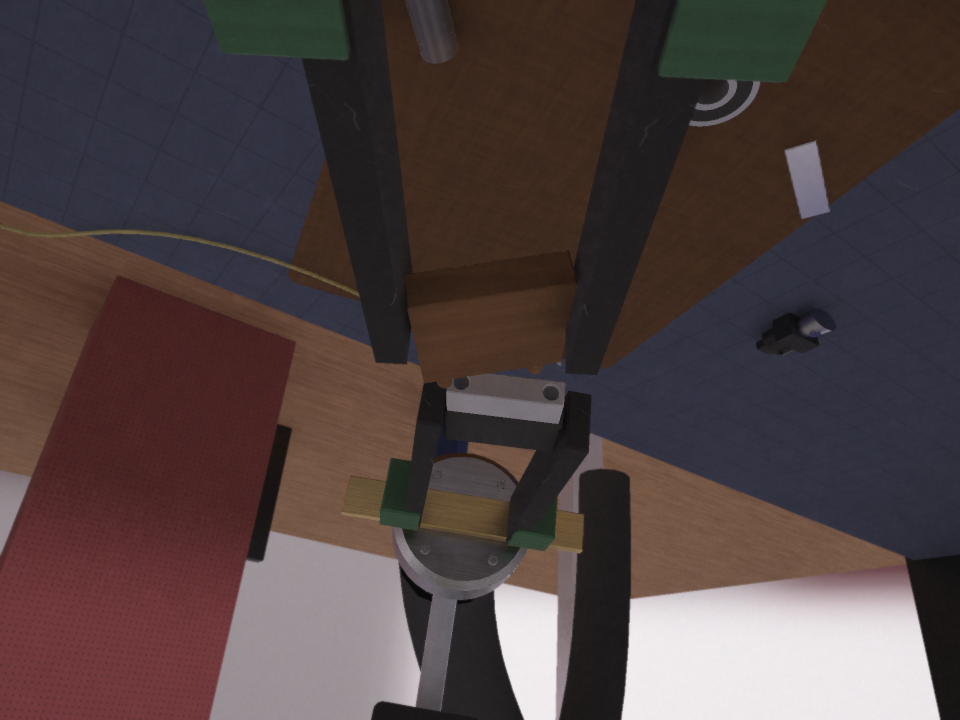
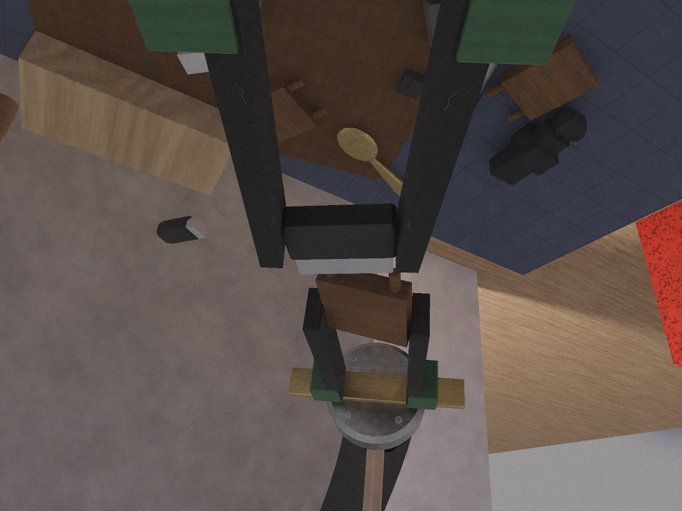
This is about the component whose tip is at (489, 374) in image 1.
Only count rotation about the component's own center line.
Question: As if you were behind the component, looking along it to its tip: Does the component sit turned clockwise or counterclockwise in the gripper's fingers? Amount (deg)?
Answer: 12° counterclockwise

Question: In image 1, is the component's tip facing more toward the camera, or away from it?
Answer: Away

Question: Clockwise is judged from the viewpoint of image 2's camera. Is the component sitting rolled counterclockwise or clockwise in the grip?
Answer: Clockwise

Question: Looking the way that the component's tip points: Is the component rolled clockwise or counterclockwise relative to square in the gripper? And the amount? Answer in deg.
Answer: 12° counterclockwise

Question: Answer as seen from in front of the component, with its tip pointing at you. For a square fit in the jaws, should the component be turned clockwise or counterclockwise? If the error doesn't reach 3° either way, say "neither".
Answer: Counterclockwise
